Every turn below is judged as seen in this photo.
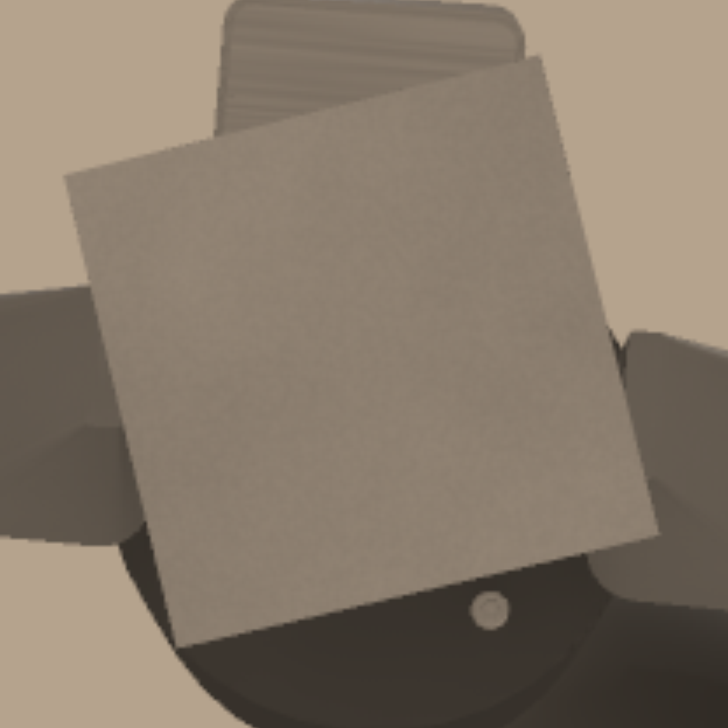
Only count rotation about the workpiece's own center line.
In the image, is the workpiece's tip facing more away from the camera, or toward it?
Toward
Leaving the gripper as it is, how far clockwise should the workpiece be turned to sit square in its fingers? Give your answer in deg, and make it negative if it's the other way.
19
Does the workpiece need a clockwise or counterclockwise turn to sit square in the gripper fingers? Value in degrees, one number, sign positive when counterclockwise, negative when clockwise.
-19
